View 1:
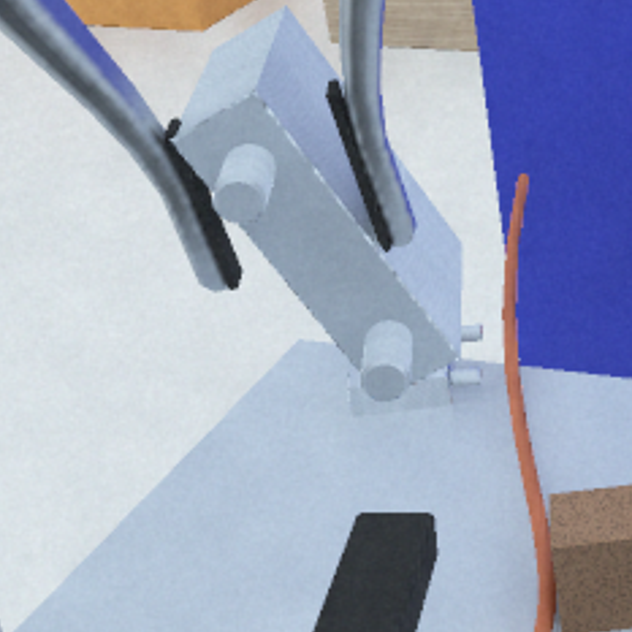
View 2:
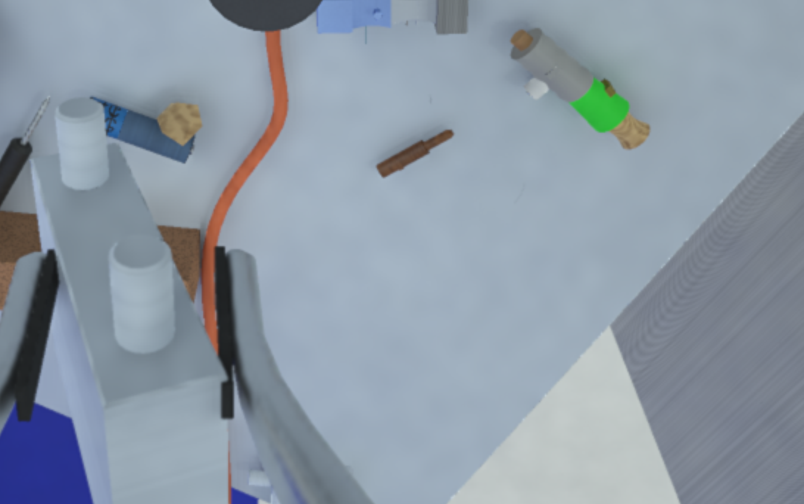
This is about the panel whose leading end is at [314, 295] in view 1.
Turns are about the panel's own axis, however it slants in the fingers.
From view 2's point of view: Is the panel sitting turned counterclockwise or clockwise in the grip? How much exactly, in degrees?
Counterclockwise, 17 deg
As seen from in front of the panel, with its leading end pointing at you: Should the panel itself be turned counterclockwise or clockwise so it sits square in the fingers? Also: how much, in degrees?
Clockwise, 17 deg
